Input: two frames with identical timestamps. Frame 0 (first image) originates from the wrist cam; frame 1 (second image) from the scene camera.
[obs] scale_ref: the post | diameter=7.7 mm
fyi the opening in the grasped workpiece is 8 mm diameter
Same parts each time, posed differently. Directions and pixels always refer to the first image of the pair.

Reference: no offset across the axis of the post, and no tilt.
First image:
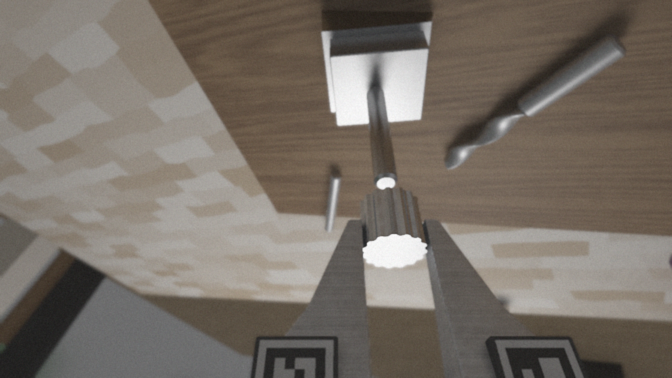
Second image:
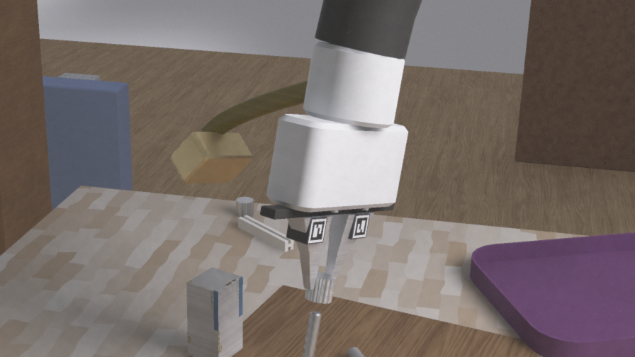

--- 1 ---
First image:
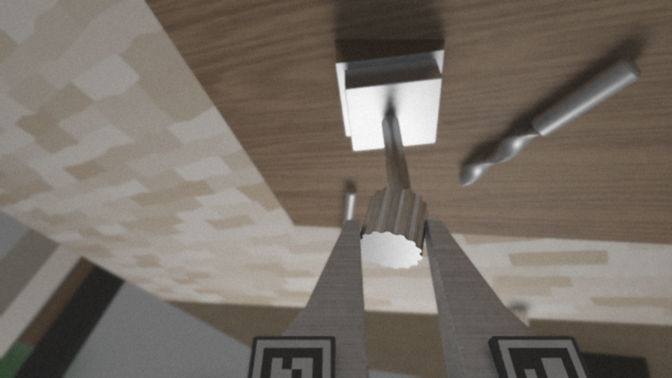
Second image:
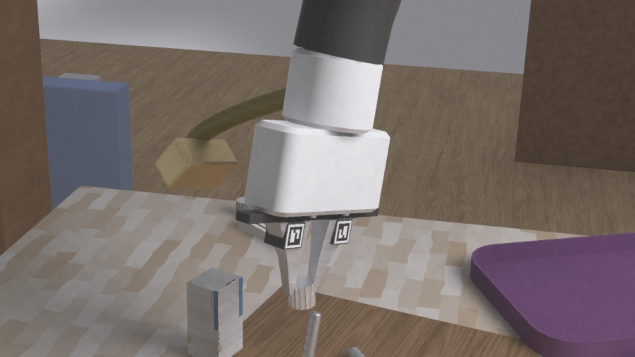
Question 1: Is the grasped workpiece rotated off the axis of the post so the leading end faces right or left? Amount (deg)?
Right, 15°
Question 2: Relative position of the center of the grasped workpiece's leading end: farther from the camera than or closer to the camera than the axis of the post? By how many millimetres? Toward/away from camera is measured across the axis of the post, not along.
Closer, 10 mm
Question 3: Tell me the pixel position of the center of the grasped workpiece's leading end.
[398, 206]
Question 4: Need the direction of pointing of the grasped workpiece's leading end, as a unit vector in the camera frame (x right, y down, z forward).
[0.27, -0.73, 0.63]

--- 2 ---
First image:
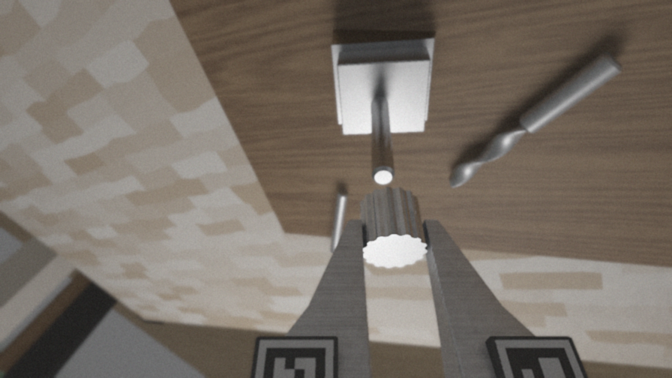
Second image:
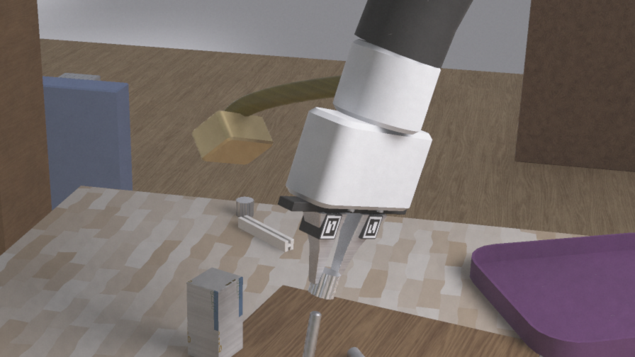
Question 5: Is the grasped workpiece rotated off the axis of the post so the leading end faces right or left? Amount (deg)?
Left, 3°
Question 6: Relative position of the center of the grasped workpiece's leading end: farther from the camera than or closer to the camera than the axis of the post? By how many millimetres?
Farther, 1 mm
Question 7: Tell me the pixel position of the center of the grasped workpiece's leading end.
[388, 205]
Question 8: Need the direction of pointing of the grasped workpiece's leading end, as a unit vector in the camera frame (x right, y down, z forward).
[0.00, -0.77, 0.64]

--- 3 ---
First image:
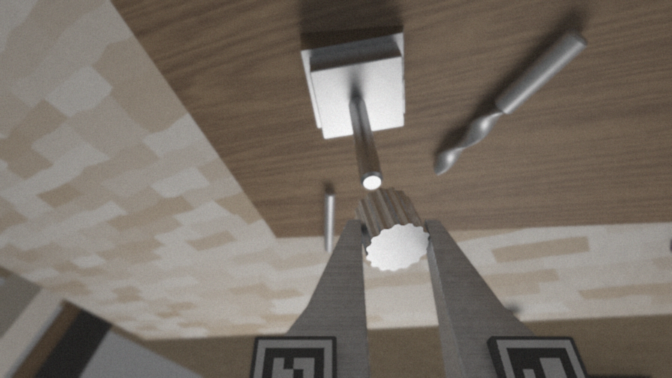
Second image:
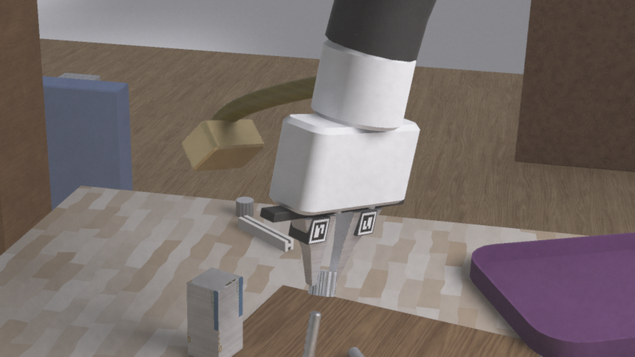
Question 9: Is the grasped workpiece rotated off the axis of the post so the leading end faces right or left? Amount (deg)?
Left, 7°
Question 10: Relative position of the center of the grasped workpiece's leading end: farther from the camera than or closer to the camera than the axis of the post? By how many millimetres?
Farther, 1 mm
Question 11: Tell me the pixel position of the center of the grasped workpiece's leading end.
[382, 210]
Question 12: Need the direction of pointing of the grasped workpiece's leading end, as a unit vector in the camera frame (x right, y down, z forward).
[-0.16, -0.59, 0.79]

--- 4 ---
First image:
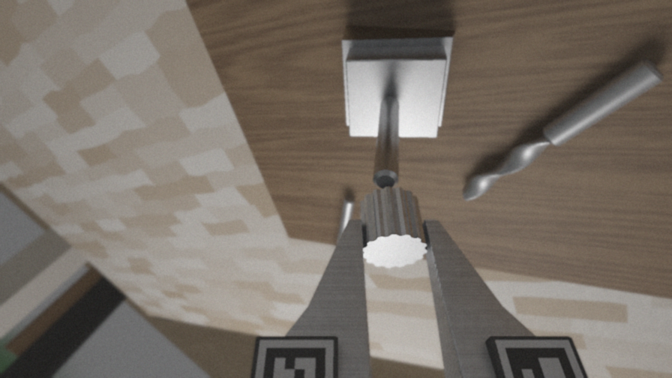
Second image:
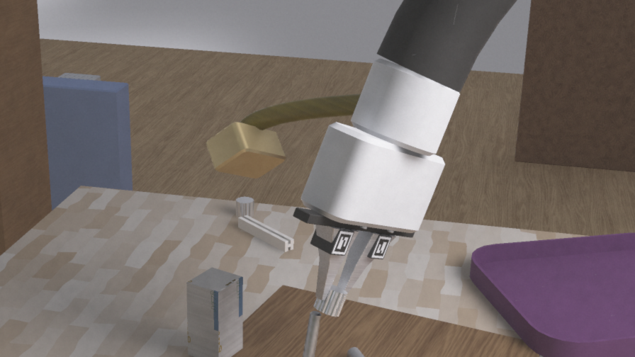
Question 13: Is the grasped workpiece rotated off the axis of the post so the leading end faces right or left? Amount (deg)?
Left, 7°
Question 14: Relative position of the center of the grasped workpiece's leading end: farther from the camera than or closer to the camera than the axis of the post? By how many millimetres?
Farther, 7 mm
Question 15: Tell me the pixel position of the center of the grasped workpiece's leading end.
[388, 205]
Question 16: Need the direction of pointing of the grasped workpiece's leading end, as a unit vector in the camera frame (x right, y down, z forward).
[0.00, -0.77, 0.64]
